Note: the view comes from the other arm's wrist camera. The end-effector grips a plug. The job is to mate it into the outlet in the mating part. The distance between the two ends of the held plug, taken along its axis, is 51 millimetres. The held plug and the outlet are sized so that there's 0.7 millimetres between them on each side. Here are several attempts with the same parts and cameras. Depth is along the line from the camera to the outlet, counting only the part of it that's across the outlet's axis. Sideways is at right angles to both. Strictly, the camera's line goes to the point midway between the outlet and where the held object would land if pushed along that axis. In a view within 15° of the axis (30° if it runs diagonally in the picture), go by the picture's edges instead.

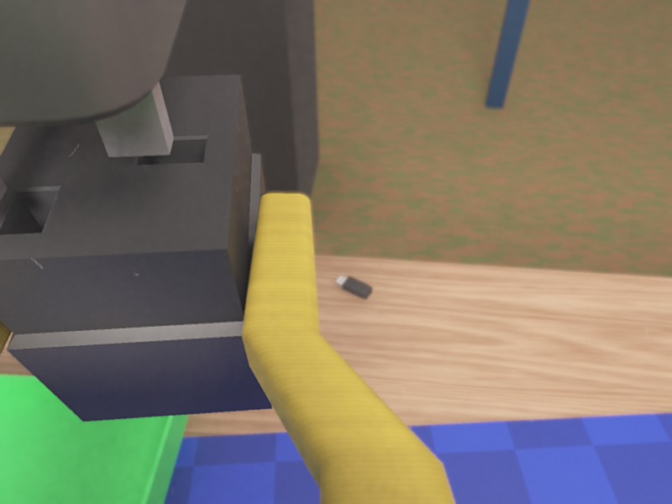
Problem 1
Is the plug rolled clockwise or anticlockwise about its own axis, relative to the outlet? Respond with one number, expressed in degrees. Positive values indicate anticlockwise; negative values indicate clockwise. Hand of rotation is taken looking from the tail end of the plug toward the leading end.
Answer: 0

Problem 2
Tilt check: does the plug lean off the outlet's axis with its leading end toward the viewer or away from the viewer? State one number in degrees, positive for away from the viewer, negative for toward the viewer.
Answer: -4

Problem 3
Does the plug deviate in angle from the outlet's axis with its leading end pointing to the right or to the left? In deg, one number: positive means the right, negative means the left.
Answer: -2

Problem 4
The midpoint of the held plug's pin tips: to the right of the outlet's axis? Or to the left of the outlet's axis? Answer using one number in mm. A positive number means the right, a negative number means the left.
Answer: -3.9
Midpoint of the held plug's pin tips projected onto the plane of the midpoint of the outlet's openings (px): [93, 165]

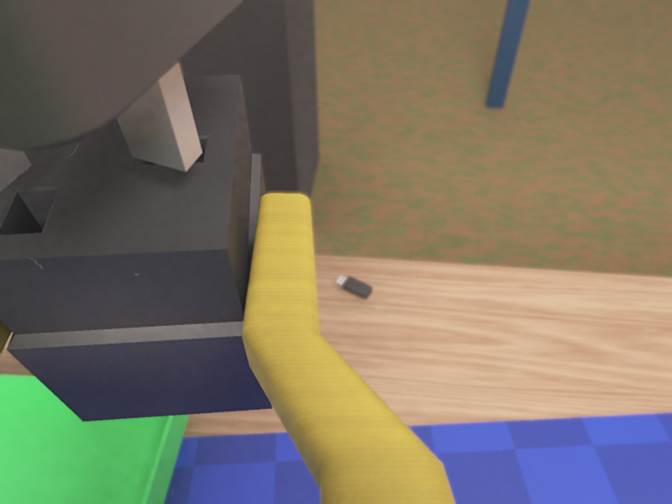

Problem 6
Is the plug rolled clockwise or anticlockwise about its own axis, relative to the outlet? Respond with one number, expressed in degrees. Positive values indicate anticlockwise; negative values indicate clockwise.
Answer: -25

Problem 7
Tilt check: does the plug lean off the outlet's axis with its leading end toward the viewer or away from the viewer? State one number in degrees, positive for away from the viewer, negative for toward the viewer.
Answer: -1

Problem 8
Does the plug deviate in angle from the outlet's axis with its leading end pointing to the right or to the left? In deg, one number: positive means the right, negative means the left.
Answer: 0

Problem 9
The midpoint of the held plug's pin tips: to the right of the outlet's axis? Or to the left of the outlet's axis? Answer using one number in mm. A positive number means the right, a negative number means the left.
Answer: 0.5
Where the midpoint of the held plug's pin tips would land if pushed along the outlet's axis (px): [129, 167]

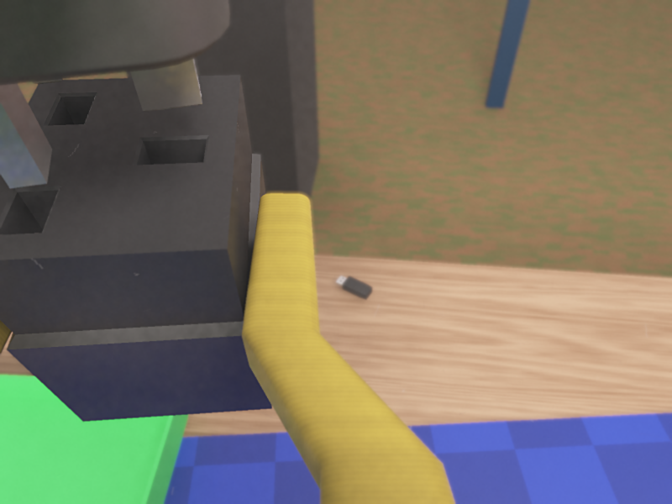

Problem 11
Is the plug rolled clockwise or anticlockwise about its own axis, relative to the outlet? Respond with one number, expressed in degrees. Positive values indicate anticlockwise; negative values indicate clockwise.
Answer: 10

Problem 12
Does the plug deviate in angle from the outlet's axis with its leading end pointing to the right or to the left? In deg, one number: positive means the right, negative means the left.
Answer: -1

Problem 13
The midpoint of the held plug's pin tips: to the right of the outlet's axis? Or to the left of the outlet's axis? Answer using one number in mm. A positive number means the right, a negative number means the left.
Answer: 1.9
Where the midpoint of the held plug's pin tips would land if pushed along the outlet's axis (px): [130, 142]

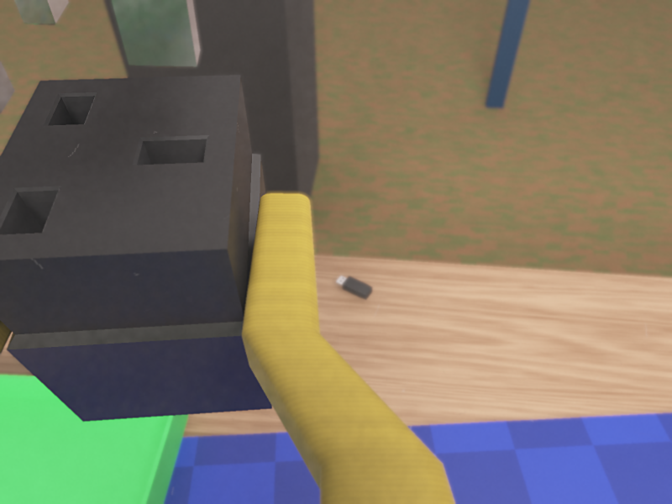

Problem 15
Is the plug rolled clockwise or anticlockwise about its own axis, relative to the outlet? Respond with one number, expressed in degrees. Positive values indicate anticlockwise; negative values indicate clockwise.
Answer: 0

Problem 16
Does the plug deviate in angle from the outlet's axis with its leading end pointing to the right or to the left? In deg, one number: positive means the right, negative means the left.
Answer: -3

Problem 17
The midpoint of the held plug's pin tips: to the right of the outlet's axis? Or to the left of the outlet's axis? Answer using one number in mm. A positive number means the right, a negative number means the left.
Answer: 2.4
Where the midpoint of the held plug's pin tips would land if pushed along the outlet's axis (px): [137, 151]

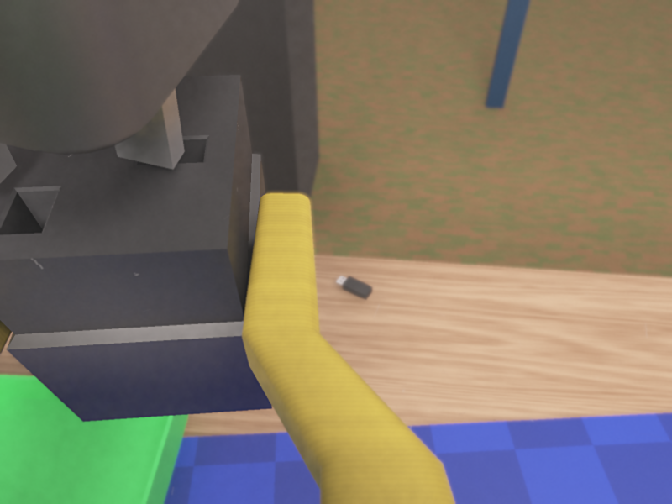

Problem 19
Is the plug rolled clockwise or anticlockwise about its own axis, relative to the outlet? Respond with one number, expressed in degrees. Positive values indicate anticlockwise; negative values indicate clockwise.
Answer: -16

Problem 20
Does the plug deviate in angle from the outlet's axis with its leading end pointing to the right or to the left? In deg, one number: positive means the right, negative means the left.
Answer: -5

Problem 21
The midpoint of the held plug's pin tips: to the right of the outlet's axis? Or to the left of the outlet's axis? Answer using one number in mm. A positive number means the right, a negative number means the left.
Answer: -1.9
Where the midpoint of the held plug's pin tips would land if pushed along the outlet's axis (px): [104, 152]

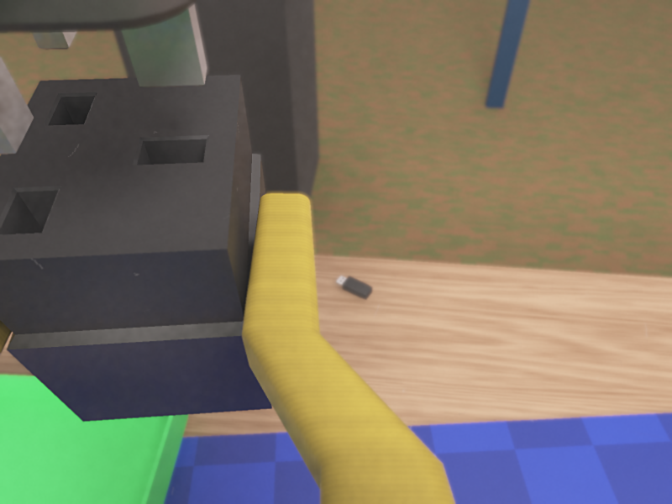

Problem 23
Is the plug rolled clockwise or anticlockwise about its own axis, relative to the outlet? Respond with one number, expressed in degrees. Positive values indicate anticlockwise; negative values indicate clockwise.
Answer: 0

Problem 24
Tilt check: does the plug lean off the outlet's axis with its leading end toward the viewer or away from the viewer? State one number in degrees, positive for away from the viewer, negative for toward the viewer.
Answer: 0

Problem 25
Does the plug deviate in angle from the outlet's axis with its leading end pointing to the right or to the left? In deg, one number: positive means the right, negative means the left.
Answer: 0

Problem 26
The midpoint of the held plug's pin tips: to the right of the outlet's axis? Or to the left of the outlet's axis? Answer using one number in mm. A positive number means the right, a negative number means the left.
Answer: 2.8
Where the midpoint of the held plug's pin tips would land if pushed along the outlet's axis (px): [140, 150]

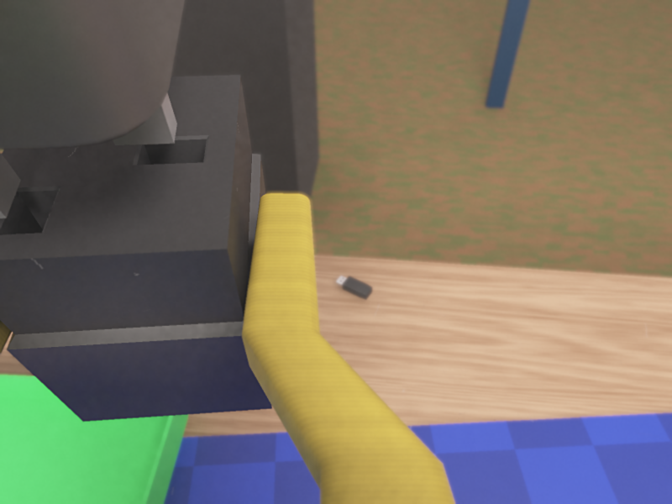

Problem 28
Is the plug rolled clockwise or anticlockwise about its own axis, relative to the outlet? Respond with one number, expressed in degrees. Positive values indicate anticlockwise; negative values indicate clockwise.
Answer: 0

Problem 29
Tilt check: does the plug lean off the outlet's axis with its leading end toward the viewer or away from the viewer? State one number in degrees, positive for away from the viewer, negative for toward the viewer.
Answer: 4

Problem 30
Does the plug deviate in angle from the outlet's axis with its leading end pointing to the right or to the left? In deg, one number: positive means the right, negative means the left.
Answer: 2

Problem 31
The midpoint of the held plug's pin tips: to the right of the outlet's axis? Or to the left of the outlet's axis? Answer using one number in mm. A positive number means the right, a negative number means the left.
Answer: -2.5
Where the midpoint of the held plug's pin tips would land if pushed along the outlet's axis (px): [99, 152]

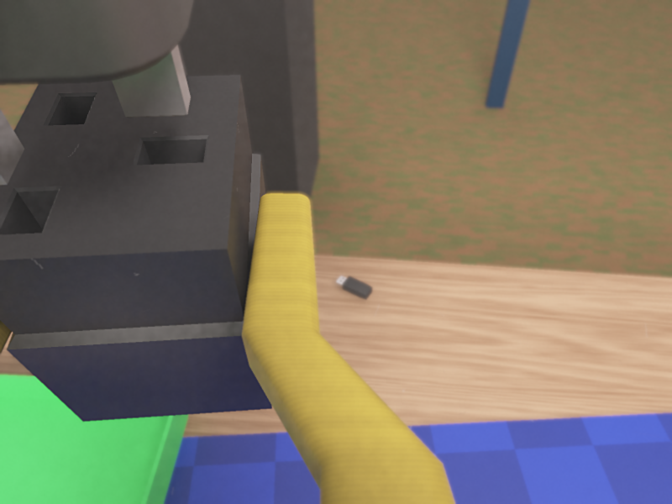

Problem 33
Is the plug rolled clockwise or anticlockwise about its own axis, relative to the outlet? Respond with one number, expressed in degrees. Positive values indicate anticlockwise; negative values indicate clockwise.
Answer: 0

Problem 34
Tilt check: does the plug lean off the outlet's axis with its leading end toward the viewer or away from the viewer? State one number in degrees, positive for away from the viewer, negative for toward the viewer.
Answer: 0

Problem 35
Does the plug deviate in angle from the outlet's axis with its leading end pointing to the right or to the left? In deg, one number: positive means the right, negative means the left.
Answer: 0

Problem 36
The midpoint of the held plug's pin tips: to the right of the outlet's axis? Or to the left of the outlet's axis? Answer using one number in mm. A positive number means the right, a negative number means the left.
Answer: 0.0
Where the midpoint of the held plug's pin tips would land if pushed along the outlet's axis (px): [119, 151]
